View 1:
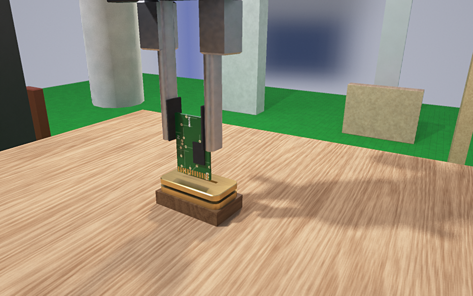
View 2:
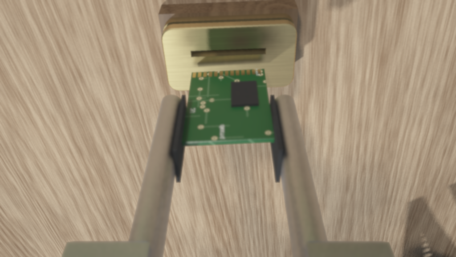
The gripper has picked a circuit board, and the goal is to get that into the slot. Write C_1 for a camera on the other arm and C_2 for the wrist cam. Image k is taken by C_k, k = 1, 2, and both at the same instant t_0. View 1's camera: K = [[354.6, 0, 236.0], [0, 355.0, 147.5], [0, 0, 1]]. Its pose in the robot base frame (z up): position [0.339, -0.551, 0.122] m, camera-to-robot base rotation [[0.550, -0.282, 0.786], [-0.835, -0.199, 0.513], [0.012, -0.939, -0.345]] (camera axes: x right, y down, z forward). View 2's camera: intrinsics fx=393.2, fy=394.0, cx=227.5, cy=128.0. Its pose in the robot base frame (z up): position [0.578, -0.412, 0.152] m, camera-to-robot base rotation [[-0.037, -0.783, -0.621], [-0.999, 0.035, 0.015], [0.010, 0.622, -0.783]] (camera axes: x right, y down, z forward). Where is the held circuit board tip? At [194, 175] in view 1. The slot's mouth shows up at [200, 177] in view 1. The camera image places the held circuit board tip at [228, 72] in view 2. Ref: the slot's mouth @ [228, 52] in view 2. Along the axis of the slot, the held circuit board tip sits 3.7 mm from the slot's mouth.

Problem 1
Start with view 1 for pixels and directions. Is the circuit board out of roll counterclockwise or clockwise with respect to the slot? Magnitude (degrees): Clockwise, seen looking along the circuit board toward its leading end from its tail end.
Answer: counterclockwise, 1 degree
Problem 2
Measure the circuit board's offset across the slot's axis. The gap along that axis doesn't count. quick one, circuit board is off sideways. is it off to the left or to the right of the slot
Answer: to the left
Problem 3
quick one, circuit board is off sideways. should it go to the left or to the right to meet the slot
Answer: to the right
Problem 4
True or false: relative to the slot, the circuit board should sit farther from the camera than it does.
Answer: True
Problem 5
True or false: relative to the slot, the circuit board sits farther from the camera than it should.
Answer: False
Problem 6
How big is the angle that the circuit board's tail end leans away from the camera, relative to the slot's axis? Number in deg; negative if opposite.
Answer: 1
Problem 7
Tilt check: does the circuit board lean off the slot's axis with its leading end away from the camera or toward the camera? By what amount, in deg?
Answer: toward, 1 degree
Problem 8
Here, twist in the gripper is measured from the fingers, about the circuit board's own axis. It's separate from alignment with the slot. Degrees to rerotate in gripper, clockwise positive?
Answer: +3°
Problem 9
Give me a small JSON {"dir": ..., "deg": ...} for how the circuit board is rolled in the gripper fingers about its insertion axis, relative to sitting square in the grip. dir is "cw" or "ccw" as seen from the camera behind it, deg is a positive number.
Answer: {"dir": "ccw", "deg": 3}
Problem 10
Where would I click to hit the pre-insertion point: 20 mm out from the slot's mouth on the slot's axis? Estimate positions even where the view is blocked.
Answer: [199, 150]
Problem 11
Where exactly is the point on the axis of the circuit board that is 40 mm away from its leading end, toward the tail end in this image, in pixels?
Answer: [192, 116]
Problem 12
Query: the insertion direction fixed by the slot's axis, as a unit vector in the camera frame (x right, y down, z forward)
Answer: [-0.01, 0.94, 0.34]
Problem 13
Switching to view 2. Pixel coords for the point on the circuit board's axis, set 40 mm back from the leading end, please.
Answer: [228, 140]
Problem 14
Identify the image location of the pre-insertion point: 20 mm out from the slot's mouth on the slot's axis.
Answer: [229, 80]
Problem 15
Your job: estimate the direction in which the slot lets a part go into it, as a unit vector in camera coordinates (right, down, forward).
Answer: [-0.01, -0.62, 0.78]
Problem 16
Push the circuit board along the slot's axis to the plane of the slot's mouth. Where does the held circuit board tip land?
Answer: [227, 67]
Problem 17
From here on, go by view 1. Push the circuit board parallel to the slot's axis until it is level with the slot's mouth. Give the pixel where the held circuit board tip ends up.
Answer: [194, 180]
